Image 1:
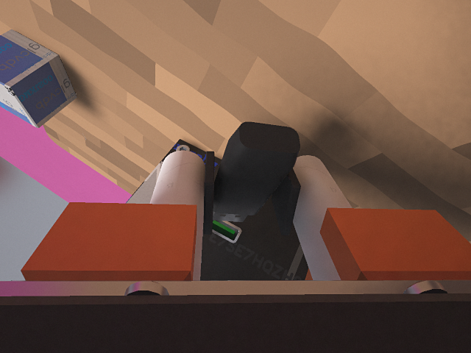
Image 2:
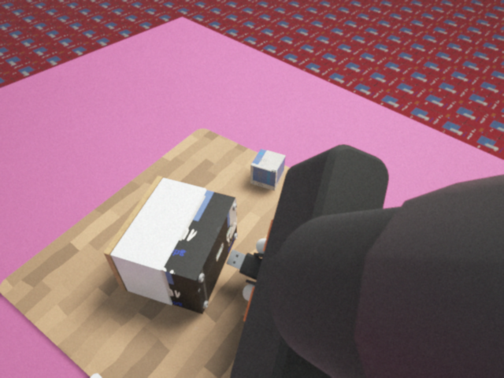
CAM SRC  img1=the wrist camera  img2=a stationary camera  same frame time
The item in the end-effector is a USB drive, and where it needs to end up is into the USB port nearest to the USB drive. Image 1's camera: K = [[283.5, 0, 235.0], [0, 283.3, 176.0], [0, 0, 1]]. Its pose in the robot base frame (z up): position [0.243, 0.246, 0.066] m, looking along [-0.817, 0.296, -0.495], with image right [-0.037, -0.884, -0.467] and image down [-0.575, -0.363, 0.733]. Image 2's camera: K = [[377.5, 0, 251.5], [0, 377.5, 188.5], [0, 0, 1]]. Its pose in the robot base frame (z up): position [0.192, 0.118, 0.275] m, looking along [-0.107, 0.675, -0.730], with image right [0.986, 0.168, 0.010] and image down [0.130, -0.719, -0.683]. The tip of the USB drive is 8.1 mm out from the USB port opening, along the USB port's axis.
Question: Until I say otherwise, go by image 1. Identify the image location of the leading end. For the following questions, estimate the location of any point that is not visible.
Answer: [227, 215]

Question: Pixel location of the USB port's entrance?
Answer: [222, 228]

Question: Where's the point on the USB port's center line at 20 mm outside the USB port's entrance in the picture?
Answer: [226, 206]

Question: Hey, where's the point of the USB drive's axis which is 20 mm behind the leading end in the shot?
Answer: [239, 192]

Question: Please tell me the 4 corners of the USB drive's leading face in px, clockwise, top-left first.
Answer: [211, 208], [243, 210], [243, 222], [210, 220]

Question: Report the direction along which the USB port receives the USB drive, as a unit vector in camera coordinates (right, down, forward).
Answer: [-0.09, 0.52, 0.85]

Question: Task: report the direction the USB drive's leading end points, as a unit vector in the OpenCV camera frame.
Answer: [-0.22, 0.47, 0.85]

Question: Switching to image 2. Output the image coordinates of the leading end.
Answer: [229, 256]

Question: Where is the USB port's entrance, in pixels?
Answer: [219, 251]

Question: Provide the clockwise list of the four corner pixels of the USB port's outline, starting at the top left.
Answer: [222, 243], [222, 247], [217, 260], [216, 256]

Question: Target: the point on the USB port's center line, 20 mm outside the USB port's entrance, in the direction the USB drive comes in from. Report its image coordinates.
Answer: [244, 258]

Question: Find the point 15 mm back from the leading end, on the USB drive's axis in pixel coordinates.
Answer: [247, 264]

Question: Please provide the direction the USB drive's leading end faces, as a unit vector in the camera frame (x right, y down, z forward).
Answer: [-0.90, -0.34, 0.27]

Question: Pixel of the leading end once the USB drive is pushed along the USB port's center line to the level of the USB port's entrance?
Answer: [219, 253]

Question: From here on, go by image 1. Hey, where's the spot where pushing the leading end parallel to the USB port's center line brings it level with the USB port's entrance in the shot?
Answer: [225, 223]

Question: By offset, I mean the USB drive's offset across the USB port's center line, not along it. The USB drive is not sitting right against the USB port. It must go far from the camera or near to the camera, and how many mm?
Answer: Near to the camera, by 2.0 mm.

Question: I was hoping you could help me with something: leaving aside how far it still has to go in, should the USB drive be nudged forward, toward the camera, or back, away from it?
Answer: forward

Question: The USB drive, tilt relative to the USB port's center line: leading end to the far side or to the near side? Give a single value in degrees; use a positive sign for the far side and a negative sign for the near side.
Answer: 1

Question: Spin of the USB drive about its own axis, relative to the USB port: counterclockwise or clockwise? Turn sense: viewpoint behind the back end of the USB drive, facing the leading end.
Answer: counterclockwise

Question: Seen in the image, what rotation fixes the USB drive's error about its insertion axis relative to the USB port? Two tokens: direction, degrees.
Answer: clockwise 29

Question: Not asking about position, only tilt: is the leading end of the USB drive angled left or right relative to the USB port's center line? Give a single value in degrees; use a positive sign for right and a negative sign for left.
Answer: -8
